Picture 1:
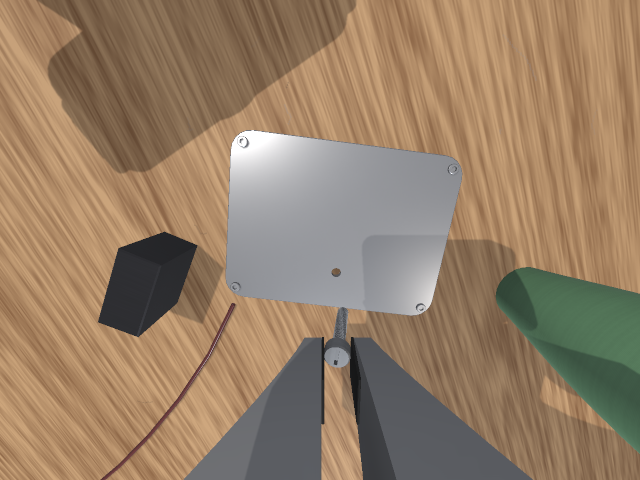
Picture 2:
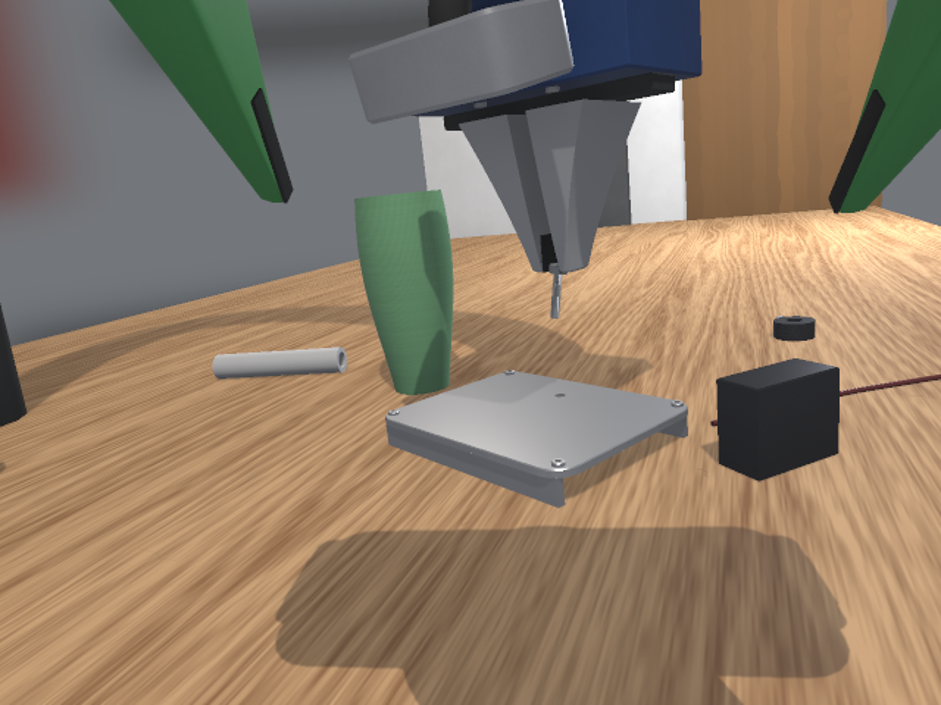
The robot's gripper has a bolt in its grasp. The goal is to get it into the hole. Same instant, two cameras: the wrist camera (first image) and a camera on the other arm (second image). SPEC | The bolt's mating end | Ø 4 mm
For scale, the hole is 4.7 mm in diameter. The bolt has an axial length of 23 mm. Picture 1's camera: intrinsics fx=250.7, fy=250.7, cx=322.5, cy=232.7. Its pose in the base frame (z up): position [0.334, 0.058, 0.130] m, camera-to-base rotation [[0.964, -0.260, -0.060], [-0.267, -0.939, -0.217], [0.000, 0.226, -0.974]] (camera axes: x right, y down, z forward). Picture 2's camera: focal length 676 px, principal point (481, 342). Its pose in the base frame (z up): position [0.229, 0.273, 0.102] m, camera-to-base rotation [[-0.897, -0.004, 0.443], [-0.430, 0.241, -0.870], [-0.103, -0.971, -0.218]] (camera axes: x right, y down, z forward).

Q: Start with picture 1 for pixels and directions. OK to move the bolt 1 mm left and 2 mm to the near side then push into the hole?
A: No. Tilt the bolt's rear end 9 degrees right, pivoting on its tip. Then make that move, and slide it straight in.
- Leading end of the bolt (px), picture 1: (342, 311)
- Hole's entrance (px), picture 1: (336, 272)
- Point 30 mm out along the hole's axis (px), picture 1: (340, 302)
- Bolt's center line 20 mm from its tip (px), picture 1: (337, 350)
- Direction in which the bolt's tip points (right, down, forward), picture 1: [0.15, -0.27, 0.95]
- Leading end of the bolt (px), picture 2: (554, 317)
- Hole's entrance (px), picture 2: (560, 395)
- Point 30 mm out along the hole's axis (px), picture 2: (554, 327)
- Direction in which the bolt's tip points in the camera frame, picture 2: [-0.05, 0.96, 0.28]
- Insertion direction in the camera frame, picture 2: [0.10, 0.97, 0.22]
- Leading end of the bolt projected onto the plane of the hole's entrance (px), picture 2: (560, 394)
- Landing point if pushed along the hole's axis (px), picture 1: (337, 275)
